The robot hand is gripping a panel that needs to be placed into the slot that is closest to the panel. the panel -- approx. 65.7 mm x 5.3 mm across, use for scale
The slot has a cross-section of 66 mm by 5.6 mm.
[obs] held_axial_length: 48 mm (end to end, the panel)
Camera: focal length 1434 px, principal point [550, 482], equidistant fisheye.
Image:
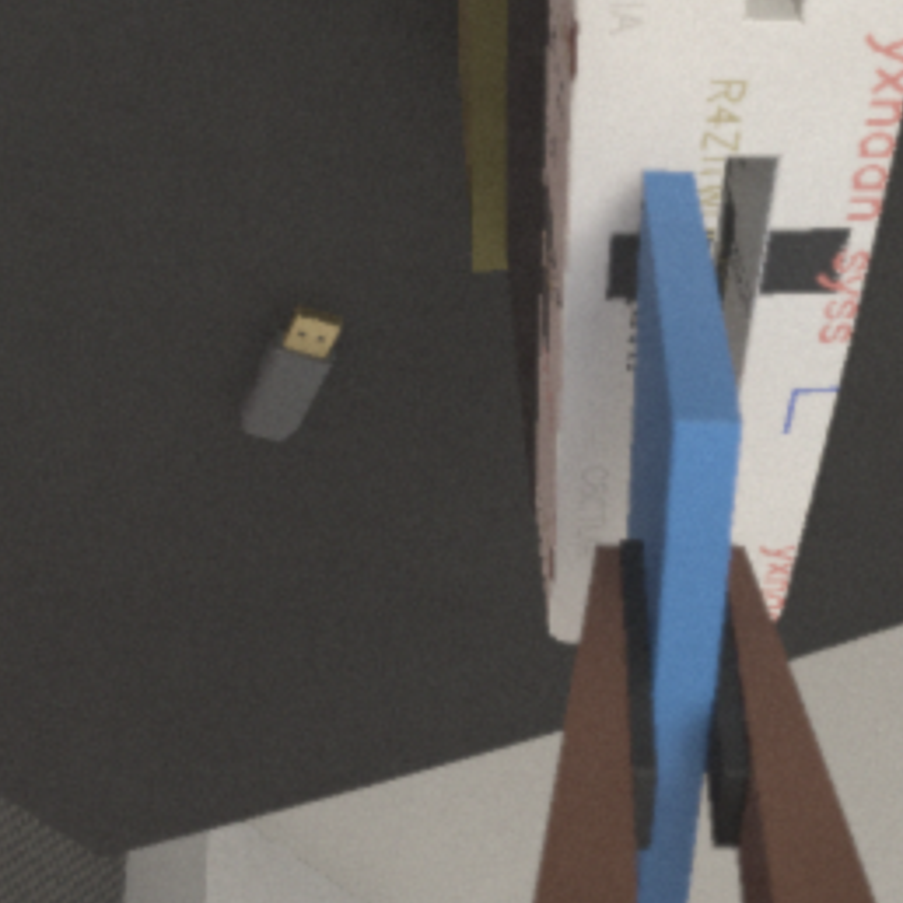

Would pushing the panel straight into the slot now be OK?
Not yet. Tilt the panel's tail end 2° to the right and 15° further from the camera, pivoting on its leading end. Shift the panel 8.8 mm to the right and 2.0 mm further from the camera. Then push it straight in.
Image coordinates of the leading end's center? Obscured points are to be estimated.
[654, 433]
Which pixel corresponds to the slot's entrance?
[719, 377]
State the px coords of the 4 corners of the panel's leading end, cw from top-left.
[642, 169], [693, 170], [661, 645], [620, 645]
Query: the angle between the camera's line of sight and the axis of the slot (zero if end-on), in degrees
47°
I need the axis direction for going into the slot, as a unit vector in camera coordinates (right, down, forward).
[-0.09, -0.76, 0.64]
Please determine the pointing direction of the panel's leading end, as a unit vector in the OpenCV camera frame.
[0.01, -0.59, 0.81]
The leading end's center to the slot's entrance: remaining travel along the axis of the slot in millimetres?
8.4 mm
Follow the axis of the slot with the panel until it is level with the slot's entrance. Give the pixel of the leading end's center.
[644, 381]
